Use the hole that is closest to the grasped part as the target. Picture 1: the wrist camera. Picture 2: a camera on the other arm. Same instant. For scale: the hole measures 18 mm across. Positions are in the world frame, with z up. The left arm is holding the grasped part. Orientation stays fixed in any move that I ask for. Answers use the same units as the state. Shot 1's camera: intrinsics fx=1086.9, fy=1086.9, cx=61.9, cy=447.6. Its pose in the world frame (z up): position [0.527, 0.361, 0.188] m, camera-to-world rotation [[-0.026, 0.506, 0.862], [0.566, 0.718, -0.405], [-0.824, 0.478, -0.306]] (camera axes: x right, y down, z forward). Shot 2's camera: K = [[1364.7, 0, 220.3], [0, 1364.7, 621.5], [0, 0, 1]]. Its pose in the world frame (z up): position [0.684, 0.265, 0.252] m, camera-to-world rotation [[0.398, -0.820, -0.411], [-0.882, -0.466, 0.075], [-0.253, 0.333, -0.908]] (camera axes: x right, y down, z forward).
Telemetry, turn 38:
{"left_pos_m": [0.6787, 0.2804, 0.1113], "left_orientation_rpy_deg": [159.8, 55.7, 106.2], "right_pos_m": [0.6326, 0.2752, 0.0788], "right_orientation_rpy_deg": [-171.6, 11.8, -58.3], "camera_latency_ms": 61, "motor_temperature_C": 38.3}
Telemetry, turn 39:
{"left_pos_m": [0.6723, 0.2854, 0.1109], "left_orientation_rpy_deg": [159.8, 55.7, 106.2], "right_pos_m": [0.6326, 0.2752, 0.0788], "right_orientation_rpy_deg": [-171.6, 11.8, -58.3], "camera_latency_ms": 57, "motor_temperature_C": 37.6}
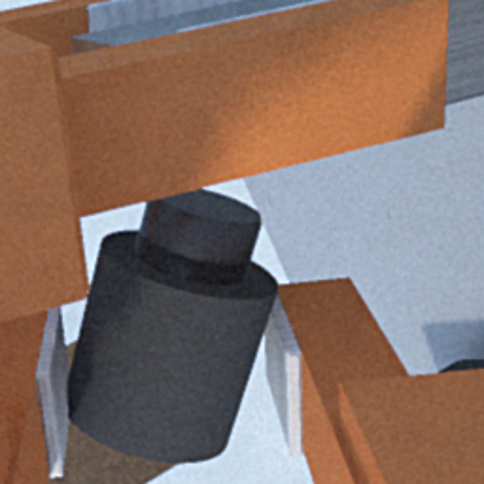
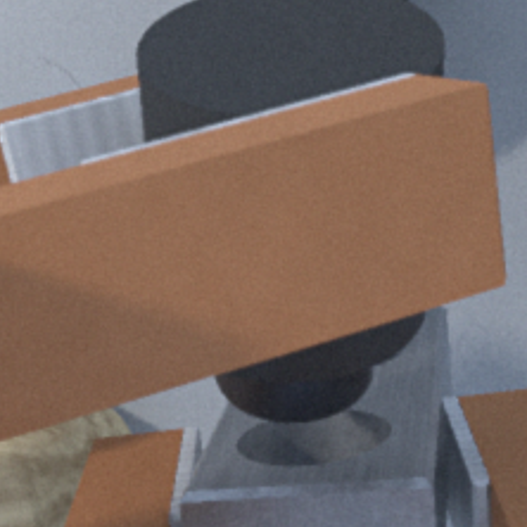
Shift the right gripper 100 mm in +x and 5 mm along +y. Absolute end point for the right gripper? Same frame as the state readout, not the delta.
[0.7326, 0.2802, 0.0788]
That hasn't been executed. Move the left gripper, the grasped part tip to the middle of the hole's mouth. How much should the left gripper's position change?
[-0.0064, -0.0045, -0.0047]
